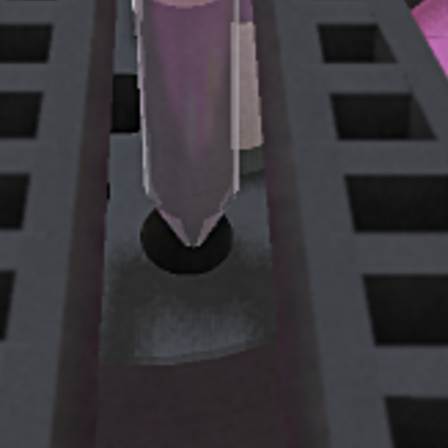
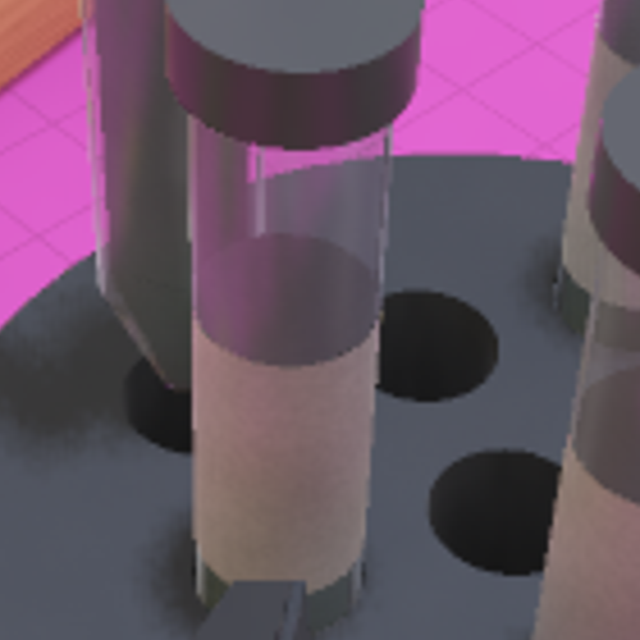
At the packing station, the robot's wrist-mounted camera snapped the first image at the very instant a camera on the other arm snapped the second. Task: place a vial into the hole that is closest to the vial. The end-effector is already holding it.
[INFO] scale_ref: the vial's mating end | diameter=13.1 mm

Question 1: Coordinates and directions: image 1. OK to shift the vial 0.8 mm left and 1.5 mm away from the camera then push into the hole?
Yes. It's already straight, so go ahead.
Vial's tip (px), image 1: (192, 237)
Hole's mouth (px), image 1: (186, 236)
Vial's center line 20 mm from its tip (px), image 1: (189, 139)
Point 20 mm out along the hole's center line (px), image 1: (185, 136)
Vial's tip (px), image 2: (182, 377)
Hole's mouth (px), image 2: (202, 395)
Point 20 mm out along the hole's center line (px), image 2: (200, 219)
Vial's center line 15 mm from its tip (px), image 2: (179, 243)
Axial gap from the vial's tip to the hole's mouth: 1.6 mm
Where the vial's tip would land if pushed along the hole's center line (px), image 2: (183, 390)
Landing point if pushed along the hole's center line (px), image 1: (192, 244)
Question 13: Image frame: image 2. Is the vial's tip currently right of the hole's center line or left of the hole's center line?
Left
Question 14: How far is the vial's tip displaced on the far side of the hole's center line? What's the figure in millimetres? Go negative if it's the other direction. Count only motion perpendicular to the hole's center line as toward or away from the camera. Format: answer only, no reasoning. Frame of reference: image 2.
0.6
